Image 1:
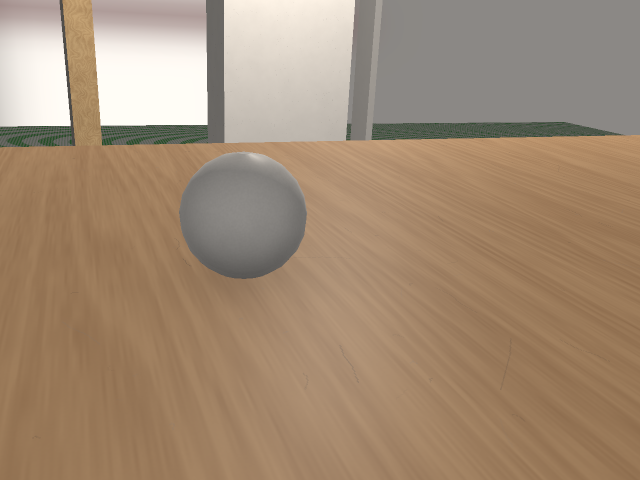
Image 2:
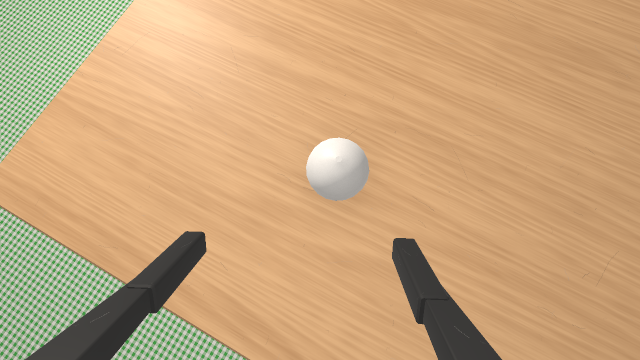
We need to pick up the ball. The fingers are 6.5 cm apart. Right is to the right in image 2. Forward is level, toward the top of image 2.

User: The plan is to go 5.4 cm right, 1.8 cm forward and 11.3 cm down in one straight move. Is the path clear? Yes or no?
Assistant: Yes
